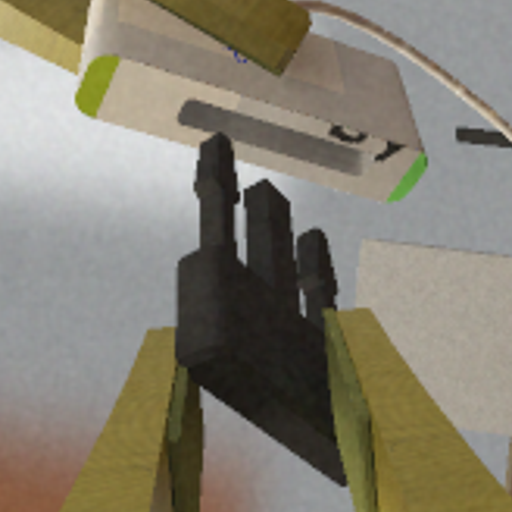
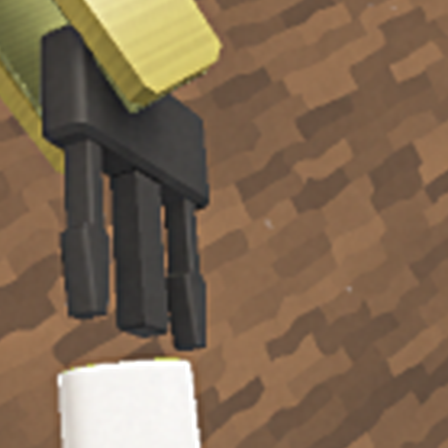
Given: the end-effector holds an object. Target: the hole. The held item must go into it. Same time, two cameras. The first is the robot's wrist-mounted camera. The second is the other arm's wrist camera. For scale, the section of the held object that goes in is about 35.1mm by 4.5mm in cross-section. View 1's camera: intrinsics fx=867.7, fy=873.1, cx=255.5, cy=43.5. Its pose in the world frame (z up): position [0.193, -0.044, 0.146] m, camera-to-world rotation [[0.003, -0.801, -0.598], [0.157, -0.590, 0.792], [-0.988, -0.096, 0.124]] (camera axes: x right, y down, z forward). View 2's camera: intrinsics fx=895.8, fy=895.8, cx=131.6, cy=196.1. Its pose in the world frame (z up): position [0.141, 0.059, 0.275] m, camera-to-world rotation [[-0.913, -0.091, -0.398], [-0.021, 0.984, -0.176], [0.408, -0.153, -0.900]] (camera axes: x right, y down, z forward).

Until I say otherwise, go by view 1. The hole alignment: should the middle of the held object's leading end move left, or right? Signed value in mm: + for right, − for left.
+3

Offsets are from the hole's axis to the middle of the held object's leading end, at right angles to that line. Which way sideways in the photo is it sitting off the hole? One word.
left

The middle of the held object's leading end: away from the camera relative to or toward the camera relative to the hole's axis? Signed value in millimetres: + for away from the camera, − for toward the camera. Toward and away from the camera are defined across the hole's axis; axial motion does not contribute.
+2

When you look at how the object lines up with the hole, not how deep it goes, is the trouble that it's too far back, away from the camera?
Yes

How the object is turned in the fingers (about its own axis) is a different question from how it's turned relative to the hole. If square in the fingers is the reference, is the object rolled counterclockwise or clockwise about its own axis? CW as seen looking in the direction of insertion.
counterclockwise

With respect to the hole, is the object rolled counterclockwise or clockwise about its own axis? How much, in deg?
31° clockwise

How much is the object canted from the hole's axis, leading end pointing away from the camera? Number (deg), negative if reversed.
-2
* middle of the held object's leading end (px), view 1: (266, 192)
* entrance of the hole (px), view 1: (278, 139)
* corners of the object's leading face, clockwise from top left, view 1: (197, 143), (221, 131), (327, 236), (306, 247)
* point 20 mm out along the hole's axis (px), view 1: (289, 225)
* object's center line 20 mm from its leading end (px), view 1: (274, 294)
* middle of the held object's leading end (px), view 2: (143, 333)
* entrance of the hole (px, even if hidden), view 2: (126, 411)
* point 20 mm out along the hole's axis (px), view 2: (114, 272)
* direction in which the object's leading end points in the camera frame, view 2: [0.05, 0.93, -0.36]
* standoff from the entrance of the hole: 10 mm
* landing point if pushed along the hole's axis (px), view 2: (150, 407)
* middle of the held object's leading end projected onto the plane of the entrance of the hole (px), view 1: (262, 150)

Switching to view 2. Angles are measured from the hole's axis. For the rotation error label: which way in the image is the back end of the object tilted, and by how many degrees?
Right, 2°

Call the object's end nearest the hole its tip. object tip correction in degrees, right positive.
2
